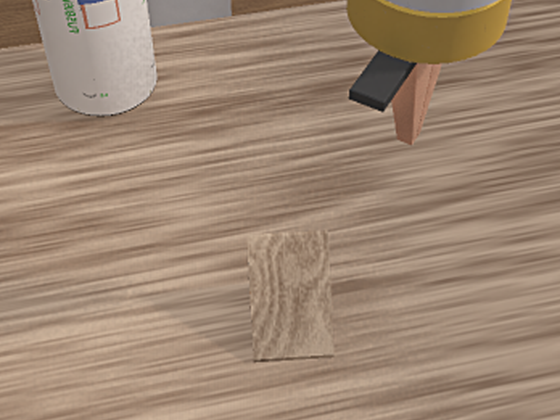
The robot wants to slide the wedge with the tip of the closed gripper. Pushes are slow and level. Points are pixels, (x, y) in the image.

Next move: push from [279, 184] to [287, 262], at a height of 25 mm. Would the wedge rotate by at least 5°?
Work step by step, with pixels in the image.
In the image, it goes mostly down.
The center of mass is at [289, 292]. Projected to the push's height, it's at [289, 281].
The push's line passes through the center of mass.
Pushing down, through the center of mass, slides it with almost no turn.
Answer: No.
